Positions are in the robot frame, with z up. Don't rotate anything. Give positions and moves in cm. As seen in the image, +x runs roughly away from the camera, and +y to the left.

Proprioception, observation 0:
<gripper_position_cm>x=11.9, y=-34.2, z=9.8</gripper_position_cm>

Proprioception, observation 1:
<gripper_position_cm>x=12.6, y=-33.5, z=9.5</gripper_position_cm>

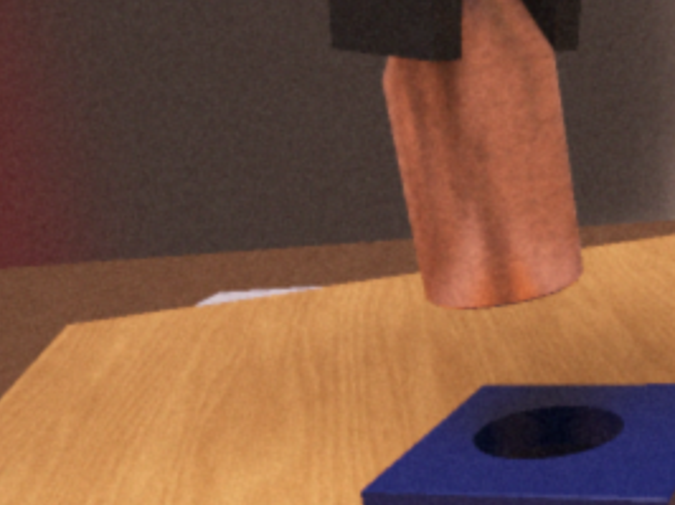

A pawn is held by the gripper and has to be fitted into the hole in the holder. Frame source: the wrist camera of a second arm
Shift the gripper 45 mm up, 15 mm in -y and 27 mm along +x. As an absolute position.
x=15.3, y=-35.0, z=14.0

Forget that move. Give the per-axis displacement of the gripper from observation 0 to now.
x=0.7, y=0.7, z=-0.3
